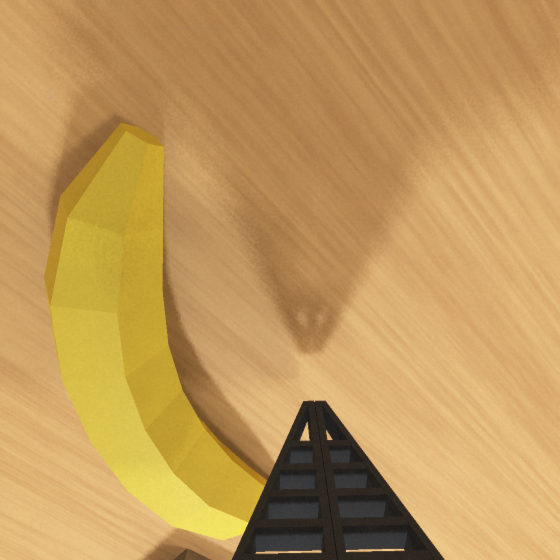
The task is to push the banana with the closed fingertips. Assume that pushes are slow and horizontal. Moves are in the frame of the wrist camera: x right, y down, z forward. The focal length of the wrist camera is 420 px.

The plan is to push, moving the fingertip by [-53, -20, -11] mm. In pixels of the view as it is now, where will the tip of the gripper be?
[111, 344]

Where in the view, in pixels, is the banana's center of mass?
[154, 394]

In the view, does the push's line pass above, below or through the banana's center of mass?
Above it

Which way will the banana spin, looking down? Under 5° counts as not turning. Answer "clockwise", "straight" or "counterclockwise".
counterclockwise

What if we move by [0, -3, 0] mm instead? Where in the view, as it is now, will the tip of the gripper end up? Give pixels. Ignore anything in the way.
[313, 400]

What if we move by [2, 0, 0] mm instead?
[322, 409]
